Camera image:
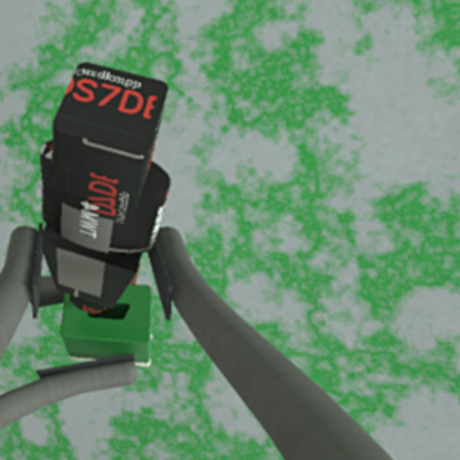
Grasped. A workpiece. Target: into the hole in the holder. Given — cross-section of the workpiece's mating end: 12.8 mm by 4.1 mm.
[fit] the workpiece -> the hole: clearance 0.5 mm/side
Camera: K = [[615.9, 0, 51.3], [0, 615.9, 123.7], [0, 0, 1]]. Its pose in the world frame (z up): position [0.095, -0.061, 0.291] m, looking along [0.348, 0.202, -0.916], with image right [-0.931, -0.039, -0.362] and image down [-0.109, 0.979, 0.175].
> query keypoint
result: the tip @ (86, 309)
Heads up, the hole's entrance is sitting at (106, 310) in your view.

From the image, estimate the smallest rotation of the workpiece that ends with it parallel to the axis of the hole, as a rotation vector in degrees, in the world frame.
[-3, 5, 5]

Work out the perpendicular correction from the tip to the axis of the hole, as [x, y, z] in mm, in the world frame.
[-4.9, -1.7, -2.5]

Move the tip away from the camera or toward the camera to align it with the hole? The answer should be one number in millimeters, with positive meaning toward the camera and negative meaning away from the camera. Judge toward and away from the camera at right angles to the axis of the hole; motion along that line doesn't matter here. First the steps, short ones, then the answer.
Tip at (86, 309), hole at (106, 310)
Gap along the axis ≈ 5.4 mm
Pushed straight in, it lands at (88, 315)
Its miss has a component of 1.7 px toward the camera
Scale that way ≈ 3.25 px/mm
Offset = 1.7 / 3.25 = 0.5 mm
Answer: -0.5

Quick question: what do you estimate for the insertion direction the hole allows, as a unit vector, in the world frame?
[0.09, 0.74, -0.67]

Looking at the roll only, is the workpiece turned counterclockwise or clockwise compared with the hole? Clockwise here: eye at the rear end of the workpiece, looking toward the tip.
clockwise

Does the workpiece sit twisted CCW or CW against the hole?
It sits twisted 12° CW.

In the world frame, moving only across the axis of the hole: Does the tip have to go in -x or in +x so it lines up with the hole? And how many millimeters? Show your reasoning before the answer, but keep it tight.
Move right ≈ 5.7 mm, along [-0.89, -0.24, -0.38]
Move away from the camera ≈ 0.5 mm, along [0.44, -0.63, -0.64]
x: 5.7 × -0.89 + 0.5 × 0.44 = -4.9 mm
Answer: -x, 4.9 mm

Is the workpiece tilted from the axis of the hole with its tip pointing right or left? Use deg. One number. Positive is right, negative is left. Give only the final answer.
-8

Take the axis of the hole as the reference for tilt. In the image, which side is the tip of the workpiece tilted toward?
Left
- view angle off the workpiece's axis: 22°
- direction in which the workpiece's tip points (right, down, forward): [0.00, 0.62, 0.79]
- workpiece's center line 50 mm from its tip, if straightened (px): (67, 232)
